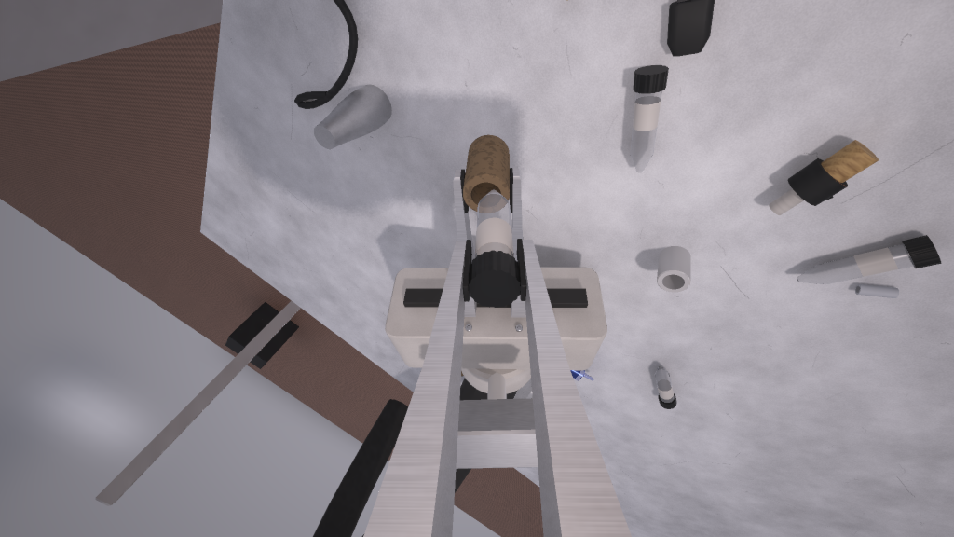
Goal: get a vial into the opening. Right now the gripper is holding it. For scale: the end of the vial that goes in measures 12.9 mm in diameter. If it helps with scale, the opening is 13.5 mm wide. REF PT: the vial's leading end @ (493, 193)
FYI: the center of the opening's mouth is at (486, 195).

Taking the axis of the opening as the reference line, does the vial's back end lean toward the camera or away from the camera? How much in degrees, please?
Toward, 5°

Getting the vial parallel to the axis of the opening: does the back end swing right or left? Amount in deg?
Left, 1°

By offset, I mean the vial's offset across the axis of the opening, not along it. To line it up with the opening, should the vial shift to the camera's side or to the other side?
the other side

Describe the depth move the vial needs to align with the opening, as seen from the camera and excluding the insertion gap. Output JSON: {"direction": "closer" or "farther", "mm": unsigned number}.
{"direction": "farther", "mm": 6}
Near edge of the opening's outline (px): (486, 182)
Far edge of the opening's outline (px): (485, 207)
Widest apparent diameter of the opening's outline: 30 px
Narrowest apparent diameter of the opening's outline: 25 px
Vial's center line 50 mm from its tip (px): (494, 273)
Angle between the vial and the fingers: 0°
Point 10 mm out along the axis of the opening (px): (485, 209)
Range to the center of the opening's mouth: 16.7 cm
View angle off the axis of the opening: 35°
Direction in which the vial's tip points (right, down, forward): [0.02, -0.66, 0.75]
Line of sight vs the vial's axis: 30°
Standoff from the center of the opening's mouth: 7 mm
